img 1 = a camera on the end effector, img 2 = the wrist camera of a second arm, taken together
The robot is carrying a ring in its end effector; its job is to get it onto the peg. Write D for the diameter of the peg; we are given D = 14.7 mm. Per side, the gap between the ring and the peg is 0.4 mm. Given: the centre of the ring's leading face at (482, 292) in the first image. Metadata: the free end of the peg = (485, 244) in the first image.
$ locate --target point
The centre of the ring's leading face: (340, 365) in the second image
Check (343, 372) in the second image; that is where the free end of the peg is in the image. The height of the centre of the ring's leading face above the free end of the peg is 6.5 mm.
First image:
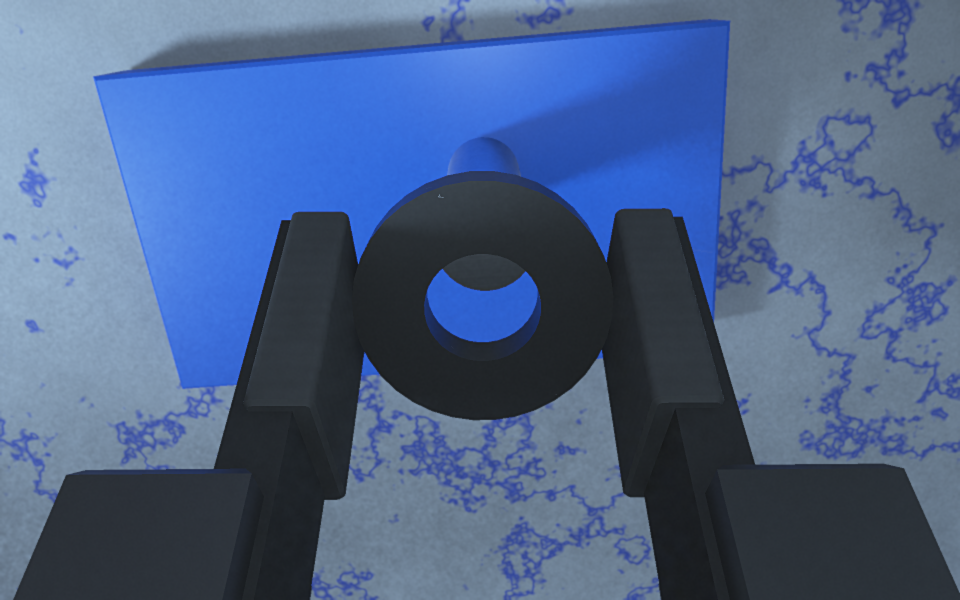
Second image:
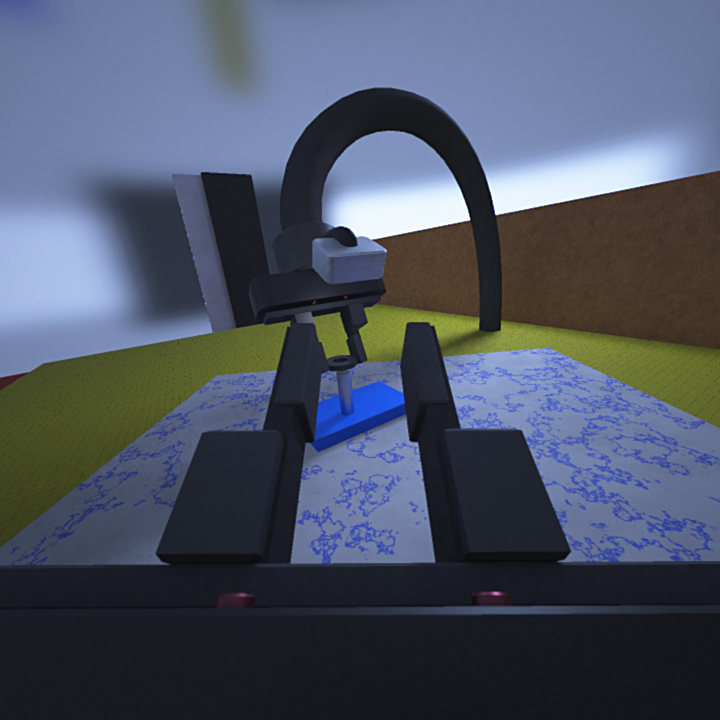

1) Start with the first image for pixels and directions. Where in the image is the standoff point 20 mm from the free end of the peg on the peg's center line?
(486, 297)
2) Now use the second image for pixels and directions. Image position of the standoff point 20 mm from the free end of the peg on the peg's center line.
(341, 354)
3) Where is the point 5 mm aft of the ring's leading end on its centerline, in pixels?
(340, 360)
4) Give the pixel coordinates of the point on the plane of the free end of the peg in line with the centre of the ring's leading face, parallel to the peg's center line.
(341, 371)
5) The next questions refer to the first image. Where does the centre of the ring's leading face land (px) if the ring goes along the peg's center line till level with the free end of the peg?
(482, 275)
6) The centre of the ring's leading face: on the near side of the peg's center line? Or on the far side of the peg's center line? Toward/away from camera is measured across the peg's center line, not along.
far side
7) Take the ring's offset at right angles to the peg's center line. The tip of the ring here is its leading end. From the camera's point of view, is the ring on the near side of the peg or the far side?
The far side.
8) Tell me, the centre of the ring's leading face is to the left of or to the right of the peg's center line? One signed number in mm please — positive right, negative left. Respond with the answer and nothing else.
-0.5
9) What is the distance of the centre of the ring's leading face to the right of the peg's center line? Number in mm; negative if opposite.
-0.5
